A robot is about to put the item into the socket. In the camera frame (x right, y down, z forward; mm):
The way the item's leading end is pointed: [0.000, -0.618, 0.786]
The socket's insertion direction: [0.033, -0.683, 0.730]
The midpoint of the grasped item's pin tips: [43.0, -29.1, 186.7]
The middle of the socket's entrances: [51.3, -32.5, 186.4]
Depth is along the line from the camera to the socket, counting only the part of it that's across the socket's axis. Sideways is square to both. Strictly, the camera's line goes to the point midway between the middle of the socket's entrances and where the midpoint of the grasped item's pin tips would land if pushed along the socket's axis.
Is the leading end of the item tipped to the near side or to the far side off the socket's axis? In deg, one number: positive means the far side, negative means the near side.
+4

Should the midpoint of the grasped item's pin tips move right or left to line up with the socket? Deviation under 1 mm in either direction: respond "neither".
right

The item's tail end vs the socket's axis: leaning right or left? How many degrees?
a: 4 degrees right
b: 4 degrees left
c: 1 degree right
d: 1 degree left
a
